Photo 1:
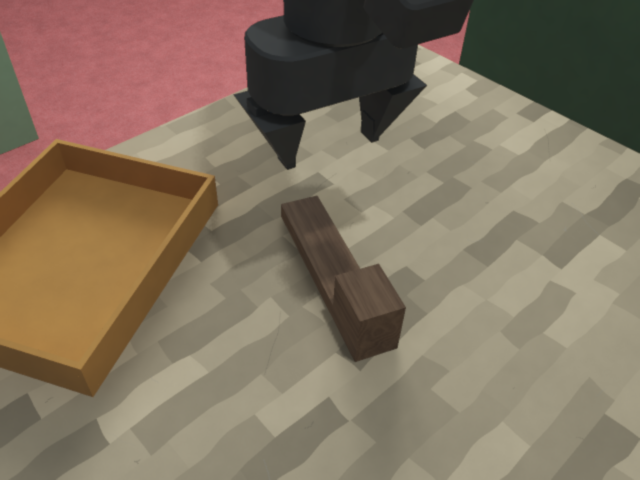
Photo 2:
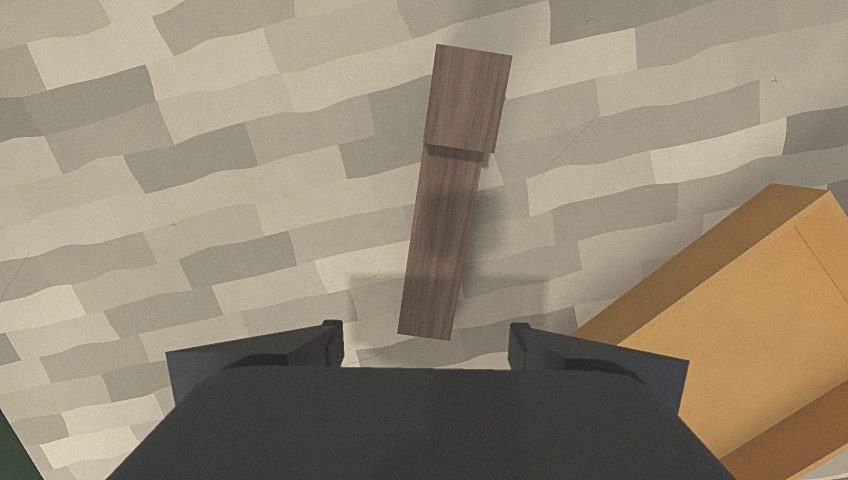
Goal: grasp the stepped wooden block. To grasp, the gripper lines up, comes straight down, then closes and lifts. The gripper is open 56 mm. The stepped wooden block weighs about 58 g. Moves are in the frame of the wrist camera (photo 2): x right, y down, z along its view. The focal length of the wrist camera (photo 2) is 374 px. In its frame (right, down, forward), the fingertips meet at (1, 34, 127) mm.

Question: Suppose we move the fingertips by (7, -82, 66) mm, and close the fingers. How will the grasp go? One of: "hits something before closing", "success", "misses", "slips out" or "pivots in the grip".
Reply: success

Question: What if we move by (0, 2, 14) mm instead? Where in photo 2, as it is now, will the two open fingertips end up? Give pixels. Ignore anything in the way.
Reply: (352, 333) and (499, 335)

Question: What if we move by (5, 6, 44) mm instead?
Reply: (376, 326) and (498, 328)

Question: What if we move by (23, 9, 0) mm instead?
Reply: (411, 365) and (576, 368)

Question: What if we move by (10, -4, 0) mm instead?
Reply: (372, 327) and (536, 329)
